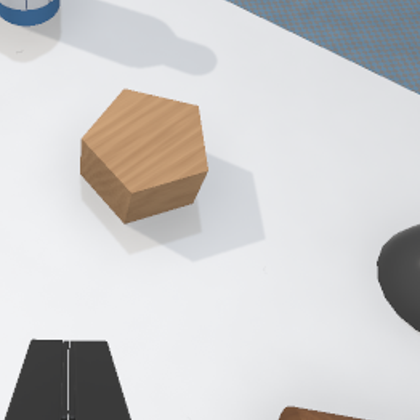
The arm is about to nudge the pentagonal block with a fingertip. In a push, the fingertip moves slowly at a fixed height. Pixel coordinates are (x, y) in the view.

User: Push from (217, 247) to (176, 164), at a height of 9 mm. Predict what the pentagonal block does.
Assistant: It slides, and turns counterclockwise by about 30° (seen from above).
